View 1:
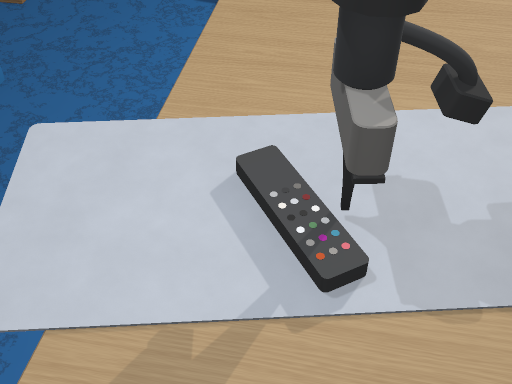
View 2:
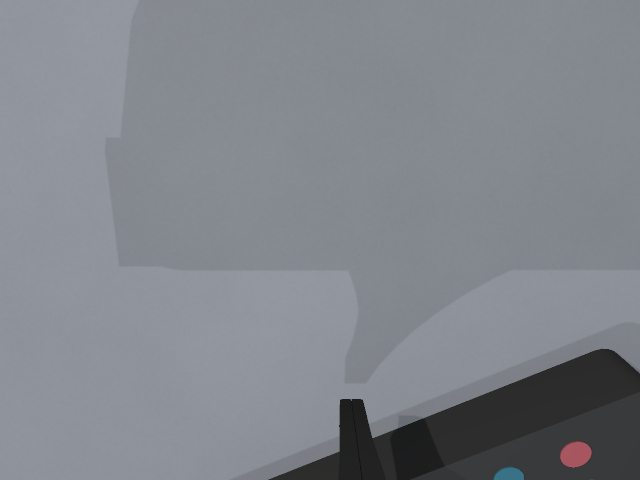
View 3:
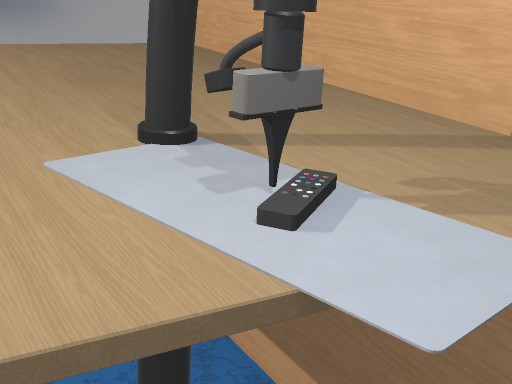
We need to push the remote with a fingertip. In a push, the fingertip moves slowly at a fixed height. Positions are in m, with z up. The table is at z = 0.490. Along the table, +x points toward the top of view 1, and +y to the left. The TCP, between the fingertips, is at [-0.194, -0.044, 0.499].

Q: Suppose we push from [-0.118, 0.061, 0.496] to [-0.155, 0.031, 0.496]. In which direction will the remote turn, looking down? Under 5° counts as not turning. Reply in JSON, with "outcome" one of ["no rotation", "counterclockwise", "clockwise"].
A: {"outcome": "no rotation"}
